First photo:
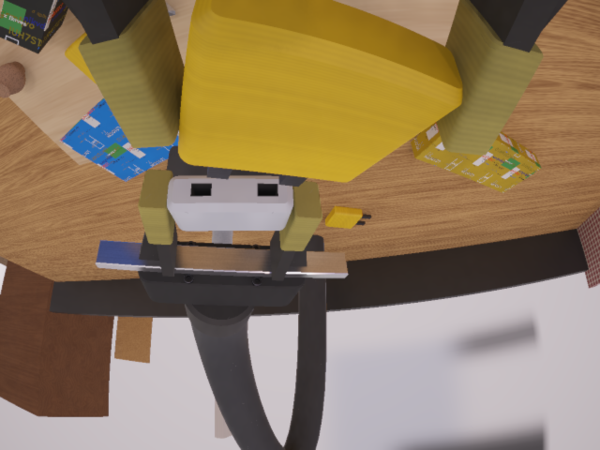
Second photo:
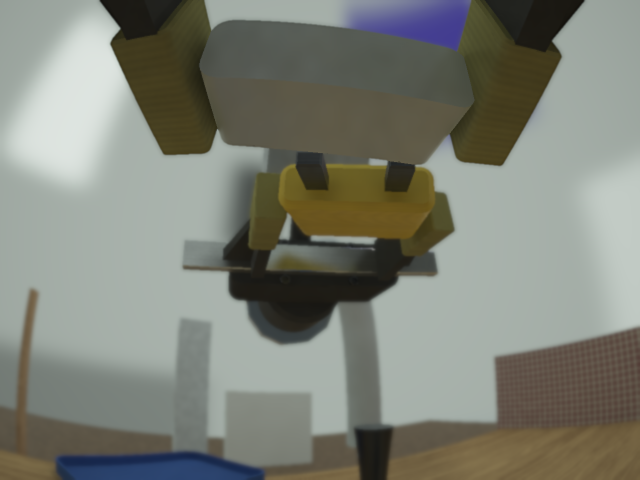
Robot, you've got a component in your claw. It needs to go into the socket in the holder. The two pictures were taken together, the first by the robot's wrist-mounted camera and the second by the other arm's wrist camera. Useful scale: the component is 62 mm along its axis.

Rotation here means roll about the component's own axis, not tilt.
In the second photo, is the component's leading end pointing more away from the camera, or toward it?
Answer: Toward

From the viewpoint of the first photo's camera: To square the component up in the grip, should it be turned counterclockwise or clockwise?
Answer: Clockwise

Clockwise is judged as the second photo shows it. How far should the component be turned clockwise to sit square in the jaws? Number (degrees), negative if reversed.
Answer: -3

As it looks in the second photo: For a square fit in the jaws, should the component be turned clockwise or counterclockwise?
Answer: Counterclockwise

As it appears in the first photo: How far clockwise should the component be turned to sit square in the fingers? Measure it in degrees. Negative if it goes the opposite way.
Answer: 3
